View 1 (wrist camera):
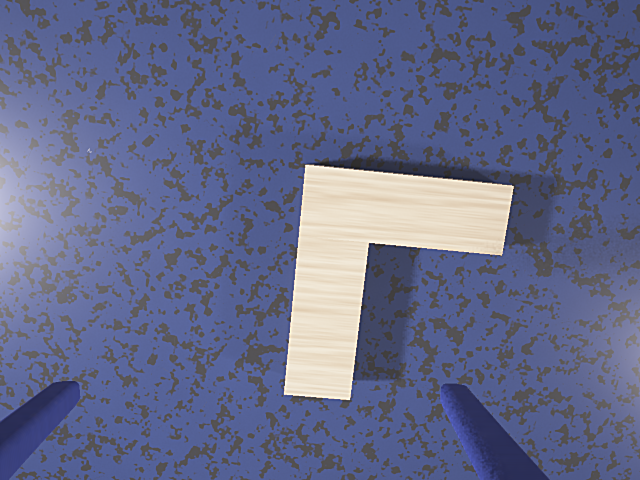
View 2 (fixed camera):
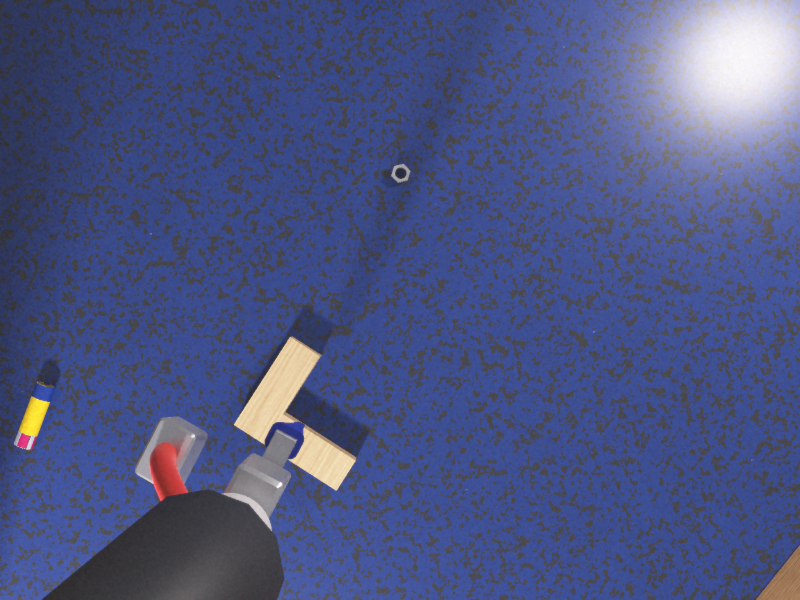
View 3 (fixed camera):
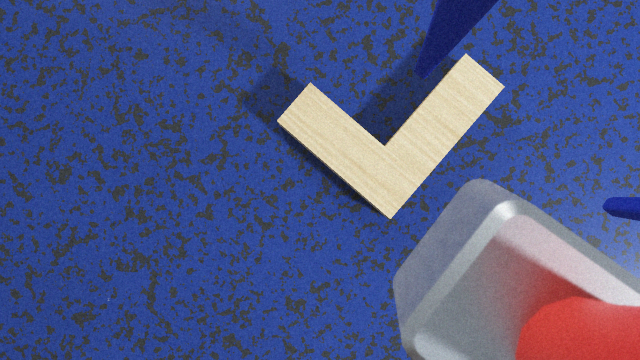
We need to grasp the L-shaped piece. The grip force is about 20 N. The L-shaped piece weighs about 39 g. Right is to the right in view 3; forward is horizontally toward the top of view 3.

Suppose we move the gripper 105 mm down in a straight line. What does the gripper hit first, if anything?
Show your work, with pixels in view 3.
Path of the gripper's tip: [516, 138] to [445, 158]
Height above the table: 99 mm to -6 mm
After 101 mm, a finger hits the table at [385, 109].
Answer: The table
